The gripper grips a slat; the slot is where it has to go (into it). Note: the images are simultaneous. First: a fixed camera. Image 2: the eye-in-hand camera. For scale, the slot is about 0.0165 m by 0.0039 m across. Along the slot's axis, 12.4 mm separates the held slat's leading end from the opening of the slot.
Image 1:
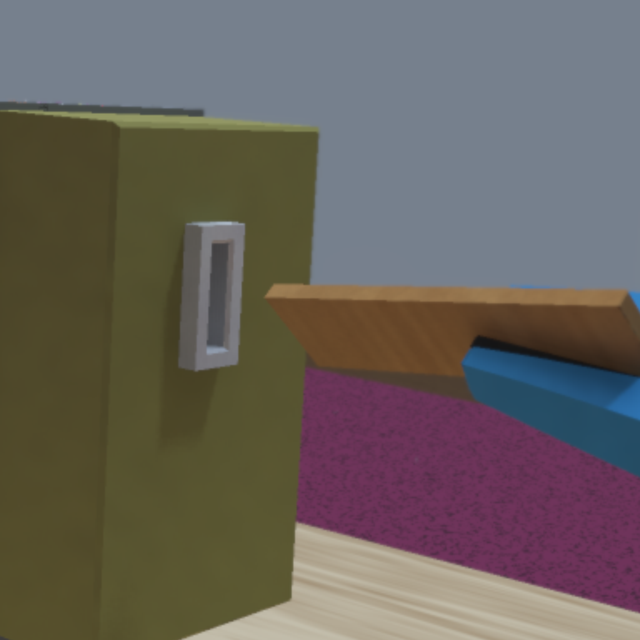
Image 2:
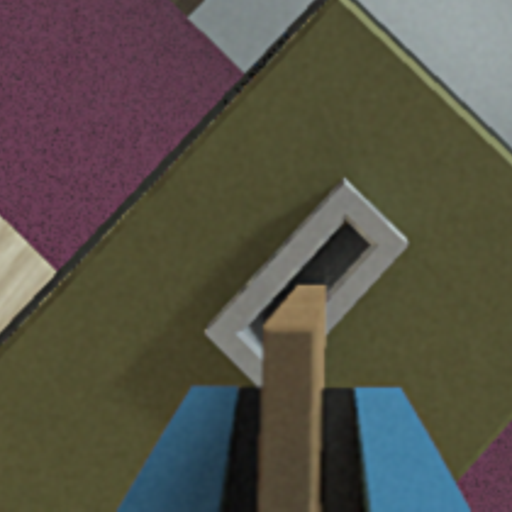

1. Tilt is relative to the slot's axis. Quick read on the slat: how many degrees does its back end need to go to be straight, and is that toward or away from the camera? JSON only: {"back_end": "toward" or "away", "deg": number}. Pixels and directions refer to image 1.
{"back_end": "away", "deg": 9}
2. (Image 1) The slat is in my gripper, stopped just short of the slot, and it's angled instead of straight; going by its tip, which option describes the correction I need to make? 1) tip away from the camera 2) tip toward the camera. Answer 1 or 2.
2
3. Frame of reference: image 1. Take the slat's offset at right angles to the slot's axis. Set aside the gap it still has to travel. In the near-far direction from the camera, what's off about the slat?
It's too far from the camera.
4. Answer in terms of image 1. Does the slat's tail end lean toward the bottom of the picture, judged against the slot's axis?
no
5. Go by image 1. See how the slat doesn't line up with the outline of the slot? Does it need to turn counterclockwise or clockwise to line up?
clockwise
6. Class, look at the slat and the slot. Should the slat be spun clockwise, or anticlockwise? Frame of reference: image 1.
clockwise
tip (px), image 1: (295, 325)
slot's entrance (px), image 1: (220, 296)
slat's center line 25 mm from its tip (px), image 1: (415, 330)
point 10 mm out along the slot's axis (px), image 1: (269, 305)
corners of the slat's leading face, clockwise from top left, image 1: (273, 284), (326, 352), (317, 366), (263, 297)
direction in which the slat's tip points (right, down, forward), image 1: [-0.70, -0.02, 0.71]
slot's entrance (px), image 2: (307, 289)
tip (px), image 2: (310, 366)
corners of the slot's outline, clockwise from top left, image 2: (345, 220), (371, 245), (268, 358), (242, 332)
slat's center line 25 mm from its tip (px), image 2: (305, 397)
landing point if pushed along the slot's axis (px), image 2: (311, 332)
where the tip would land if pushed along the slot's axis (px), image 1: (234, 314)
